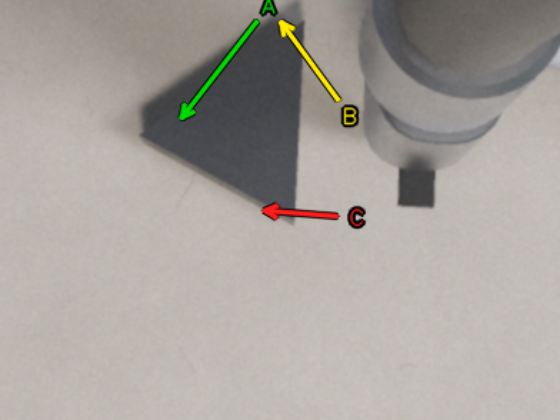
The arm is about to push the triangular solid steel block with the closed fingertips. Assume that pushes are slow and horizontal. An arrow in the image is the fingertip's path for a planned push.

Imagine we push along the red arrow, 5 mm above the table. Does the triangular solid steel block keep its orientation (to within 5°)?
No.
